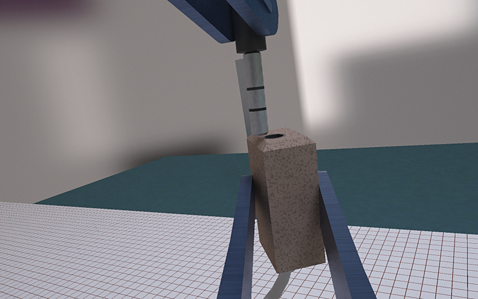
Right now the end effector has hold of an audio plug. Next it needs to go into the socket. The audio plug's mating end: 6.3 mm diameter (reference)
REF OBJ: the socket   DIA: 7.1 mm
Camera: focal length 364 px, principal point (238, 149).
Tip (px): (260, 135)
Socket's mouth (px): (274, 136)
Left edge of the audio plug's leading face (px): (254, 135)
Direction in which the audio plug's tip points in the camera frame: [0.11, 0.98, 0.17]
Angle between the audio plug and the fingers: 69.2°
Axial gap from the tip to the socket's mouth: 1.6 mm
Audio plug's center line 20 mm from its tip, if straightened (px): (253, 80)
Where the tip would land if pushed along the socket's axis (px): (260, 139)
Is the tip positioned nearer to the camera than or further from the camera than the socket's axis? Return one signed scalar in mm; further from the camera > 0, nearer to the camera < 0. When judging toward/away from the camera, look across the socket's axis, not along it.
-2.3
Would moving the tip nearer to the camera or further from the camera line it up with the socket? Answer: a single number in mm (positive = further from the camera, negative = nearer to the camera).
2.3
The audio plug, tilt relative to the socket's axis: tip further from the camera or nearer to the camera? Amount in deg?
3.4° nearer
